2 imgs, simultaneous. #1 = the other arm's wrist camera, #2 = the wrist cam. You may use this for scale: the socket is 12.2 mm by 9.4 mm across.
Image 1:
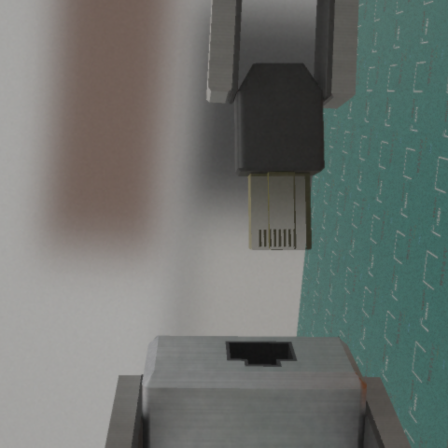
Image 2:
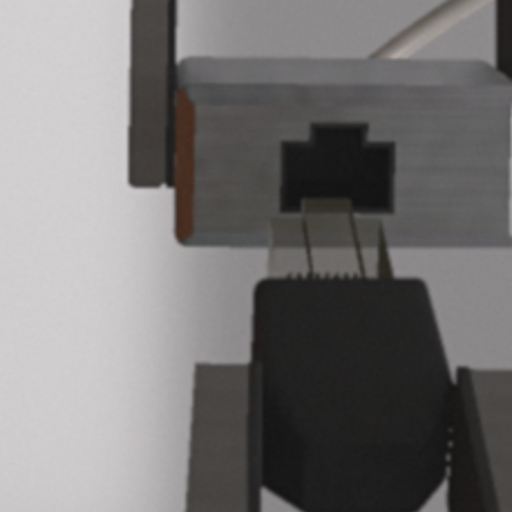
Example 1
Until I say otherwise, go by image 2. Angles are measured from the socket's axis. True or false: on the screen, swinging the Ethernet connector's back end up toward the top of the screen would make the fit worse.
False
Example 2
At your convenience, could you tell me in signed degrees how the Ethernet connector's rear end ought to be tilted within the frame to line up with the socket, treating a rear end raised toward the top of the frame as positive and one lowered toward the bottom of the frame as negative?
+17°
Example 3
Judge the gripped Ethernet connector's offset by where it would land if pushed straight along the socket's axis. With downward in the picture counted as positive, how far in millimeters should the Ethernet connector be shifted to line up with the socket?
-2.4 mm
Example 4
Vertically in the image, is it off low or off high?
Low
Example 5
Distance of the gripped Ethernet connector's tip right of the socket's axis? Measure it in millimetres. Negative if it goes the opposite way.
-3.6
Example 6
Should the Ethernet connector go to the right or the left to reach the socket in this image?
The right
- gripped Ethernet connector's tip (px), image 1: (279, 249)
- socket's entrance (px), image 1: (260, 350)
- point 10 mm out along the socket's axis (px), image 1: (261, 303)
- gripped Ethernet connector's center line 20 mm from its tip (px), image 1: (277, 148)
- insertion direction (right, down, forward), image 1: [0.00, 0.98, 0.20]
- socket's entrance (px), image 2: (337, 177)
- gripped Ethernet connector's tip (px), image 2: (323, 243)
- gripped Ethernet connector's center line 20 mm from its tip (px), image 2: (343, 359)
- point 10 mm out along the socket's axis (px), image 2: (346, 197)
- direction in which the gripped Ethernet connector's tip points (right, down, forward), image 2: [-0.06, -0.34, 0.94]
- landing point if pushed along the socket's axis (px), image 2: (307, 197)
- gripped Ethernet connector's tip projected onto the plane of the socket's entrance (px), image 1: (276, 345)
